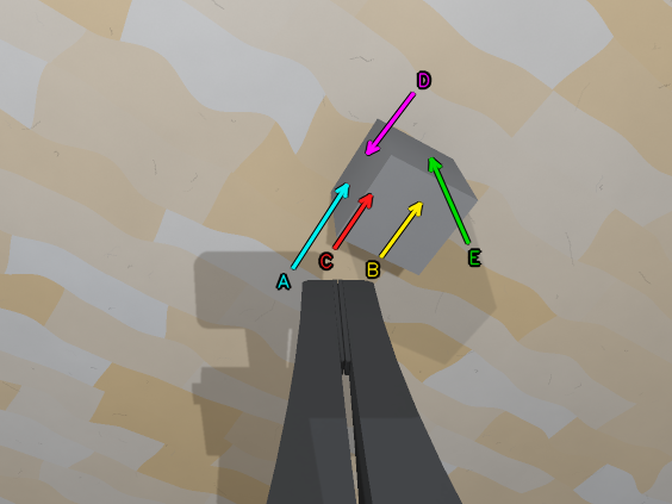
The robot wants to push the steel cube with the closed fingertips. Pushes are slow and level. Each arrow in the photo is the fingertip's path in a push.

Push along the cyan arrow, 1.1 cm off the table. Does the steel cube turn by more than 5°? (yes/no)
yes
